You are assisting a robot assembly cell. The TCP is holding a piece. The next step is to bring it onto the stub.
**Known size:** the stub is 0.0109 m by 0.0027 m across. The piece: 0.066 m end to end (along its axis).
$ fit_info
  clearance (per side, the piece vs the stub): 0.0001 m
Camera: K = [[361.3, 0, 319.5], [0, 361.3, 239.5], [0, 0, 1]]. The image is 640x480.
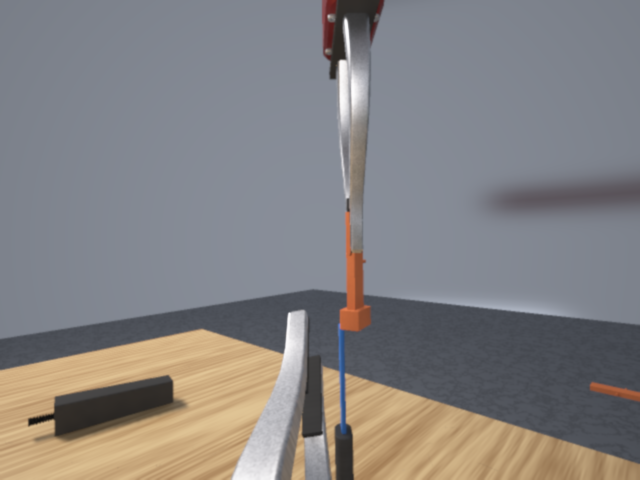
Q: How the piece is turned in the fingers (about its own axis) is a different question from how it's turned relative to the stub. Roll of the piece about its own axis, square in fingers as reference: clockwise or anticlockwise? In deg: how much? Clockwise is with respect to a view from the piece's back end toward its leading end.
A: clockwise, 29.8°
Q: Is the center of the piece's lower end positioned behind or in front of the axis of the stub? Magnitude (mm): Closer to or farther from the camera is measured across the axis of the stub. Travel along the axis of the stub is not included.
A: Can't tell exactly from this view: probably between 14.0 mm in front and 3.0 mm in front. A closer look or another angle would help.
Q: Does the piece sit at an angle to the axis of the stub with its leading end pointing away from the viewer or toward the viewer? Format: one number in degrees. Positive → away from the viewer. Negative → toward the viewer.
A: -0.3
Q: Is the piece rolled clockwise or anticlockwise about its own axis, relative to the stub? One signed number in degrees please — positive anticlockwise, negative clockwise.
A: -29.8
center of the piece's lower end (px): (355, 326)
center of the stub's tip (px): (341, 325)
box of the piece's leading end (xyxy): [339, 322, 371, 331]
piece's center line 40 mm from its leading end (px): (354, 257)
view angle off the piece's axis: 76.9°
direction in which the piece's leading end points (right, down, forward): [0.01, 1.00, -0.01]
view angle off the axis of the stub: 76.8°
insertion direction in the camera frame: [0.02, 1.00, 0.00]
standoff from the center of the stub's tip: 0.2 mm
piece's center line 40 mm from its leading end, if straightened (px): (354, 257)
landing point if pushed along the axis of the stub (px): (355, 327)
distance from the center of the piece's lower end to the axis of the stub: 10.2 mm
